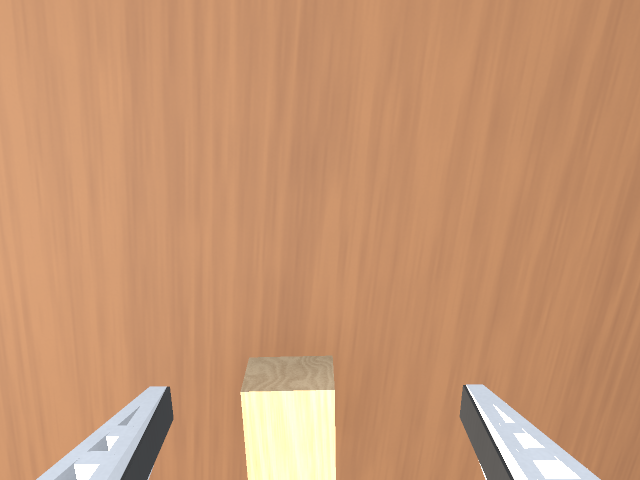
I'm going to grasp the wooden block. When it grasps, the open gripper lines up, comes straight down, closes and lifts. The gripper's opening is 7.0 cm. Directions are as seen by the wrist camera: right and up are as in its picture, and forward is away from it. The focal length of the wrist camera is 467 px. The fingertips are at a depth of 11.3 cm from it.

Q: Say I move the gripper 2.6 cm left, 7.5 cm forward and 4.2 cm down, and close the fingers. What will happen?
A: It's held firmly, and lifts cleanly.
